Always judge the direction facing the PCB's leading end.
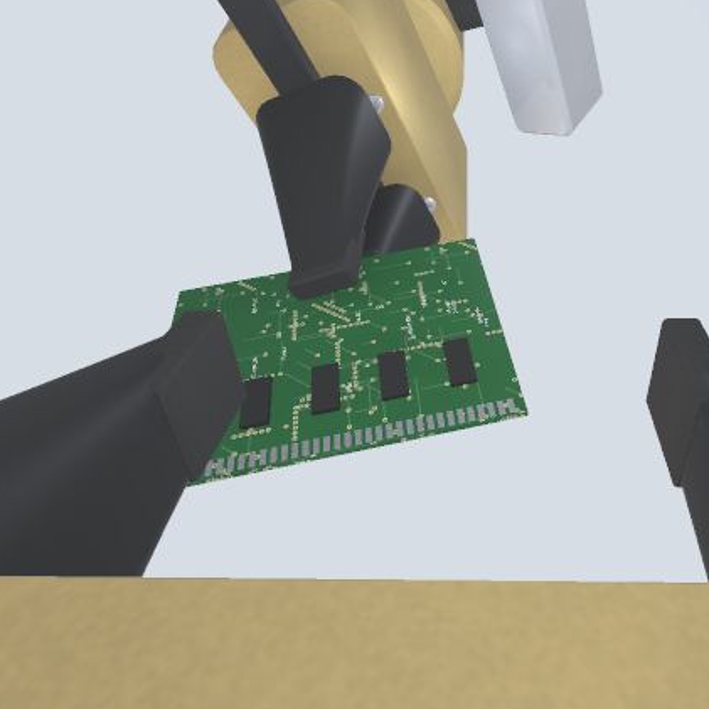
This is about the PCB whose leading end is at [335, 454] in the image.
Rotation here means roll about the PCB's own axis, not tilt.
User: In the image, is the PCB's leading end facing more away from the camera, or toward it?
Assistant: toward
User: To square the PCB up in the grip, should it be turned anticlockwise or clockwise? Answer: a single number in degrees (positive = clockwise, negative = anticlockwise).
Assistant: -16
